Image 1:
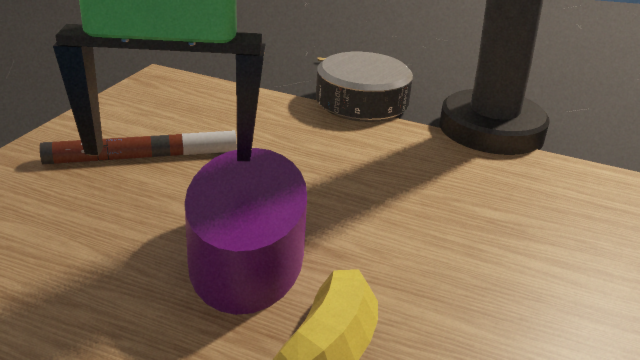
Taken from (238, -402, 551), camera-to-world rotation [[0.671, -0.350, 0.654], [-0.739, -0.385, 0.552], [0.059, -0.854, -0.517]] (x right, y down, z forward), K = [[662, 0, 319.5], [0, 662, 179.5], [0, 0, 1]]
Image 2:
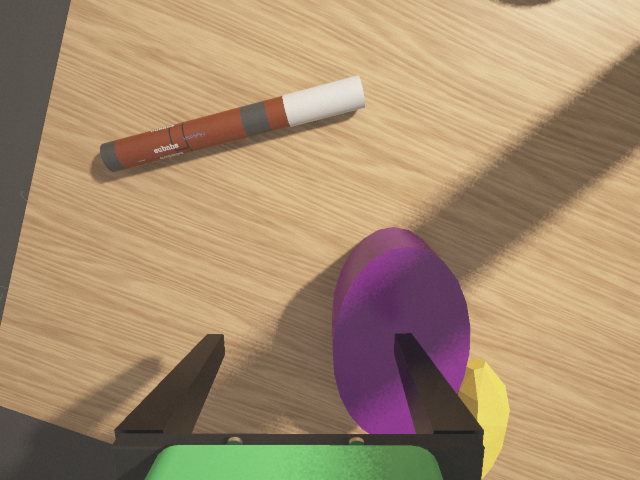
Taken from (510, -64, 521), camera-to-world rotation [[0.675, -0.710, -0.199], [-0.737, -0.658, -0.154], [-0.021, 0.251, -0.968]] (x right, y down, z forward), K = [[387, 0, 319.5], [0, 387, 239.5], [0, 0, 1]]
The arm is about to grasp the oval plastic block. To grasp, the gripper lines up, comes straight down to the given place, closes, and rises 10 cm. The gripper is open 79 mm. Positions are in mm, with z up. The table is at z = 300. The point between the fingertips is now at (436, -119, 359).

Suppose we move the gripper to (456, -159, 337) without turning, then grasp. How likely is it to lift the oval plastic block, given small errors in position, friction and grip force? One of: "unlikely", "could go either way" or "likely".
could go either way

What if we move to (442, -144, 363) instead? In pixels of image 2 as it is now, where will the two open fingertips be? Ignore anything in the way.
(272, 372) and (443, 371)

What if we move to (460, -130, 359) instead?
(274, 324) and (447, 323)

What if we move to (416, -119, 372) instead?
(188, 388) and (366, 388)

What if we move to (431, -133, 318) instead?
(256, 327) and (393, 327)

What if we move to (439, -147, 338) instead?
(278, 353) and (428, 352)

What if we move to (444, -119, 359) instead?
(235, 332) and (406, 331)
